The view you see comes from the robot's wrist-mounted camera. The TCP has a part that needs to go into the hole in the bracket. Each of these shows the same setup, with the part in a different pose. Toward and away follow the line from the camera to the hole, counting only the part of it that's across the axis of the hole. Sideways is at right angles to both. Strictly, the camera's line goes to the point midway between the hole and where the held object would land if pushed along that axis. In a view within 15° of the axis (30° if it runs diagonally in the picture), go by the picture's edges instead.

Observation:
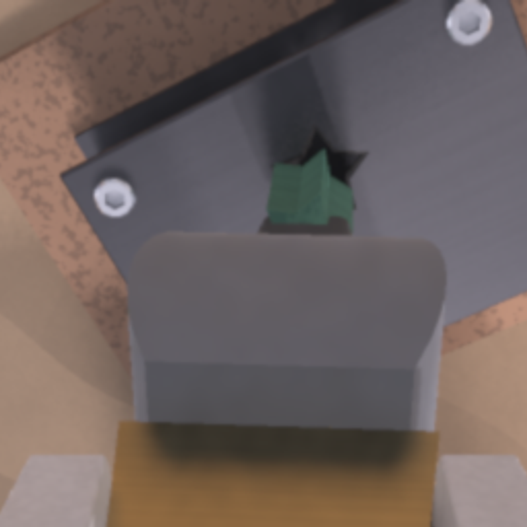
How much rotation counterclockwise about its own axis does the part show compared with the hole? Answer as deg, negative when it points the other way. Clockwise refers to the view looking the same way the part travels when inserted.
-27
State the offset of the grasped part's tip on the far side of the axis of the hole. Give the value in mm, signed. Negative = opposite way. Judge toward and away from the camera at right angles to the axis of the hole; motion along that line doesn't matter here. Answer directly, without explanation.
1.0
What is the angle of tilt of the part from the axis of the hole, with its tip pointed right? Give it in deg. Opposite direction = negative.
3

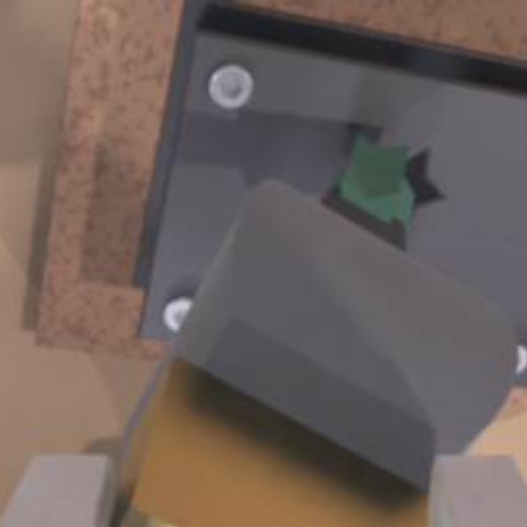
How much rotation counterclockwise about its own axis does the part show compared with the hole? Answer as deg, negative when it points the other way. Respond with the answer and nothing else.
-14
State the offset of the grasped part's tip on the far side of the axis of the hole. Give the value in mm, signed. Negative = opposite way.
-5.9
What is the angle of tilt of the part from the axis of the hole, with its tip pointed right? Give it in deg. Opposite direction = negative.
13

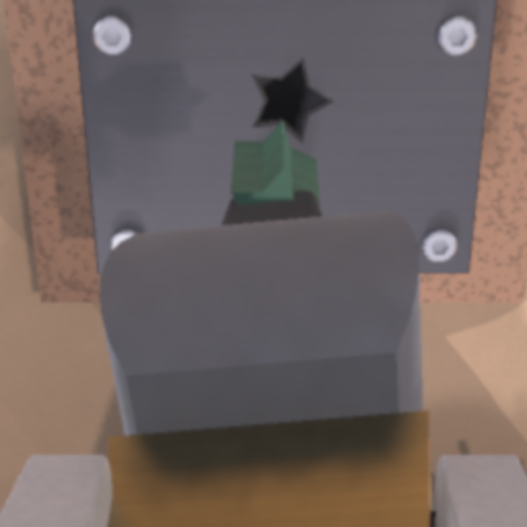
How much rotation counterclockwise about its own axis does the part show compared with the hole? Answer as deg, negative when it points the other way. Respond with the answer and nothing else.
6
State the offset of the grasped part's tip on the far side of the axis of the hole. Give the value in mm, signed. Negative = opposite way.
-1.4
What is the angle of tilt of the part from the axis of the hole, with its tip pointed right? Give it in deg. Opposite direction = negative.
0

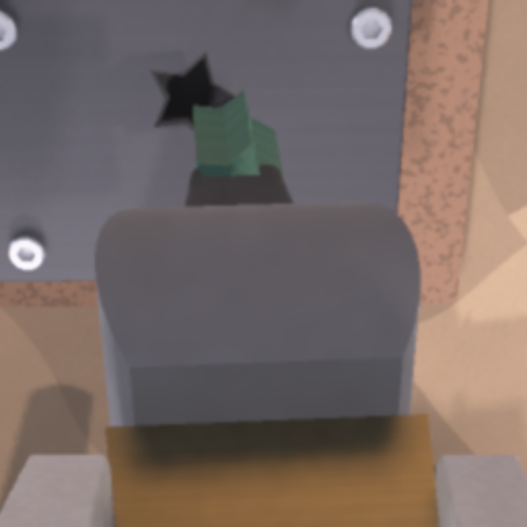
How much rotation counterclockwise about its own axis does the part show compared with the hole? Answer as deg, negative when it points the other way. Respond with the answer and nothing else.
0
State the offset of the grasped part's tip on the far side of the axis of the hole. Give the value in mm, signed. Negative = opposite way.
-2.4
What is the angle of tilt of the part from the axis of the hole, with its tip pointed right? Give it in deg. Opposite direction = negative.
-3

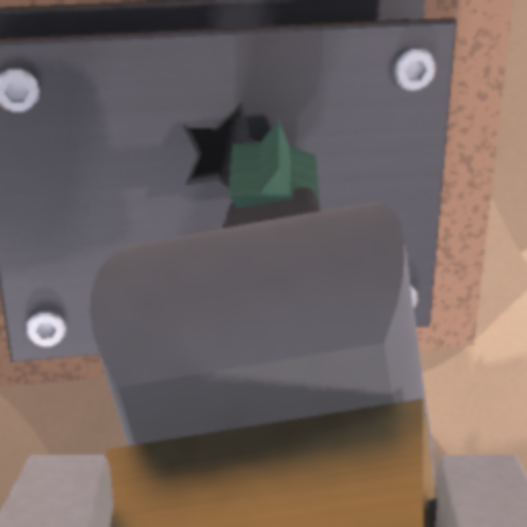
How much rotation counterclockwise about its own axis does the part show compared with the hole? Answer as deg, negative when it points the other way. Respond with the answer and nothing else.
11
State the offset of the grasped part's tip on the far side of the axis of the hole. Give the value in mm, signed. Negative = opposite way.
2.9
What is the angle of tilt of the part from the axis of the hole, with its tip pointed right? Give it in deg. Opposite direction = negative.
9

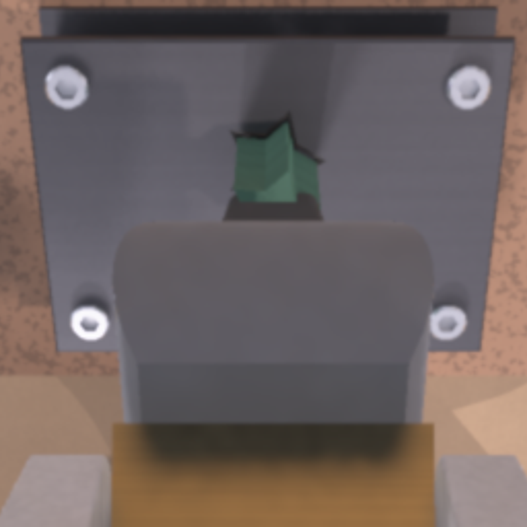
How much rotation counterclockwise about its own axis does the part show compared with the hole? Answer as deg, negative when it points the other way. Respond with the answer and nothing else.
0
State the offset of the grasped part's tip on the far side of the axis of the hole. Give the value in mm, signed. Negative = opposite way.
0.0
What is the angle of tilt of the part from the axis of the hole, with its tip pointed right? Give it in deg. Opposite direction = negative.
0

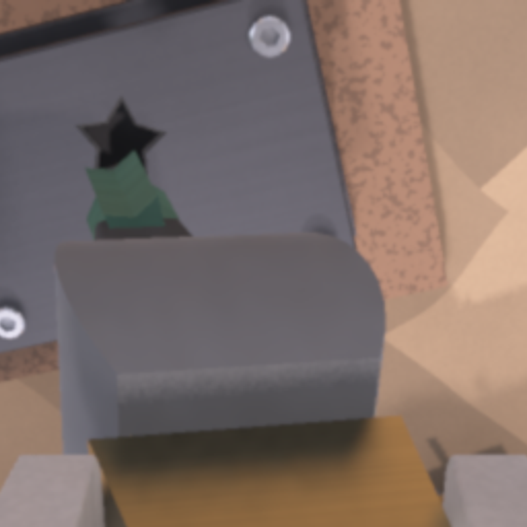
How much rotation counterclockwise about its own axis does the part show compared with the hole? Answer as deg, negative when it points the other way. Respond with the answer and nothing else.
-17
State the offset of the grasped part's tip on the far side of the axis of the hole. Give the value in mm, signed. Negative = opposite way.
-1.6
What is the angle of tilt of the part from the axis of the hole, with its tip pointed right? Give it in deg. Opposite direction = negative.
-13

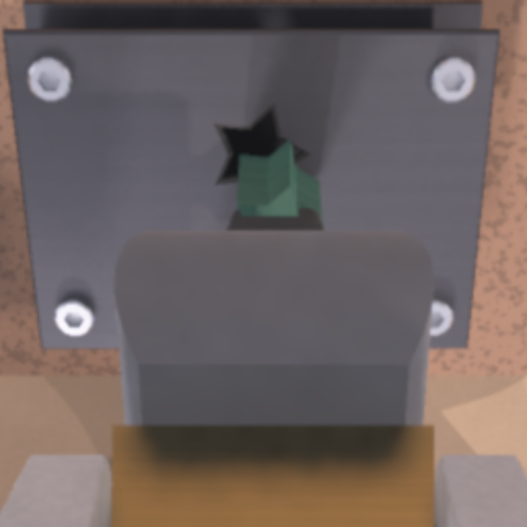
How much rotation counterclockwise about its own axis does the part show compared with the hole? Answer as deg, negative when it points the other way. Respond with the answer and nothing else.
0
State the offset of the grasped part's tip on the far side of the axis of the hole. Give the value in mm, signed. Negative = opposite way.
3.2
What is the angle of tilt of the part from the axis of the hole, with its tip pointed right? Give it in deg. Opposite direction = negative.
0
